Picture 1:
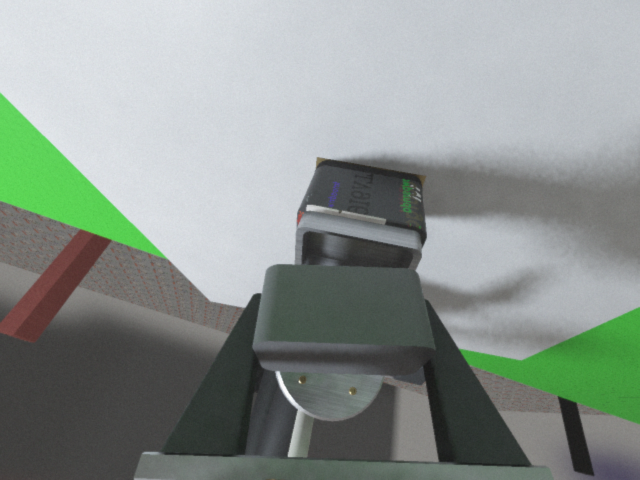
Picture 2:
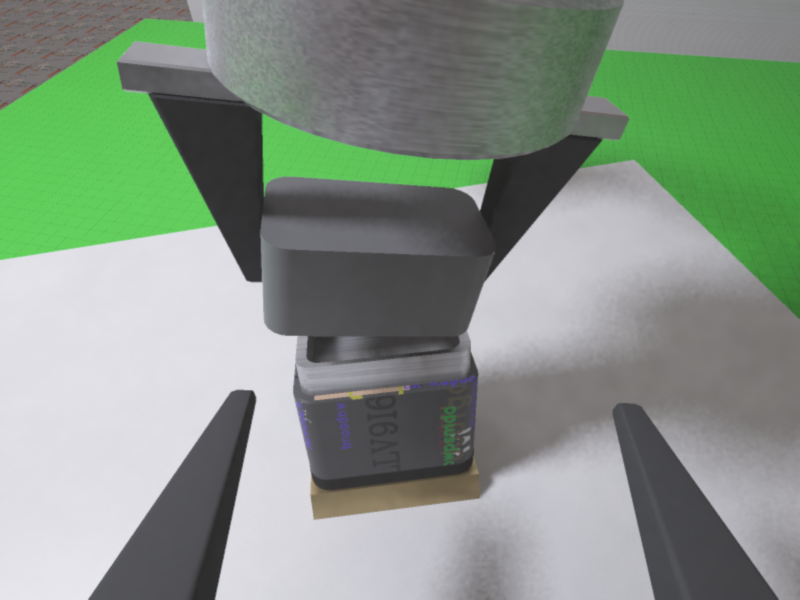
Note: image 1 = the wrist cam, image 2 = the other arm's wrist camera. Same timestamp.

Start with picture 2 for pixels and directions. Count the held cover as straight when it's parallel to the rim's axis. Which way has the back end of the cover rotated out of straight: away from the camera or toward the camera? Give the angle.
Toward the camera, 7.7°
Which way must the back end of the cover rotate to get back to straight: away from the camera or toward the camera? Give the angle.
Away from the camera, 7.7°
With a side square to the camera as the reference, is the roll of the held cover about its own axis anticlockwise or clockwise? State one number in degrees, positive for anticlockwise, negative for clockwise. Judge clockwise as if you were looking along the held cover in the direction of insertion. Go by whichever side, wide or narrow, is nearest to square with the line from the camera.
11.3
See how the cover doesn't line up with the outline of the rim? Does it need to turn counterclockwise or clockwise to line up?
clockwise
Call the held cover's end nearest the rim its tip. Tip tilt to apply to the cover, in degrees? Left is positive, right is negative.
-10.7°
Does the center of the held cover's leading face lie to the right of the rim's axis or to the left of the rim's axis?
Left
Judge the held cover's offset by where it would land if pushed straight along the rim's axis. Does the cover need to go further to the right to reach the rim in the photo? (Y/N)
Y
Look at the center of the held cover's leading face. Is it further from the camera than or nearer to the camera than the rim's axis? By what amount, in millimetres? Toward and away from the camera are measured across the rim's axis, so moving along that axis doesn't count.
Nearer, 2 mm
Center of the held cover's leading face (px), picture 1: (339, 288)
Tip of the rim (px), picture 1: (353, 261)
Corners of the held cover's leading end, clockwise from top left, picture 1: (263, 262), (423, 268), (400, 309), (273, 305)
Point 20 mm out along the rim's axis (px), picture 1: (347, 297)
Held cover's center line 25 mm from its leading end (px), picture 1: (341, 350)
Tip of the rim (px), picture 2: (381, 329)
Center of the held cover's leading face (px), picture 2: (366, 295)
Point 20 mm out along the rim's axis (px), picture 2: (377, 276)
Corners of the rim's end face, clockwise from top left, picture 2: (299, 311), (454, 296), (474, 350), (294, 369)
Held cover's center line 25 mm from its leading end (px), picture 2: (377, 225)
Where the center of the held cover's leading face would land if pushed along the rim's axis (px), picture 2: (370, 334)
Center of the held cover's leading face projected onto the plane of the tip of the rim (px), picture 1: (344, 262)
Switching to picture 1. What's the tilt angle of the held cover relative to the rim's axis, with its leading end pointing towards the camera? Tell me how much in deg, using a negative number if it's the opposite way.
8.2
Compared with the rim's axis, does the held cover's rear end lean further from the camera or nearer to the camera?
Further
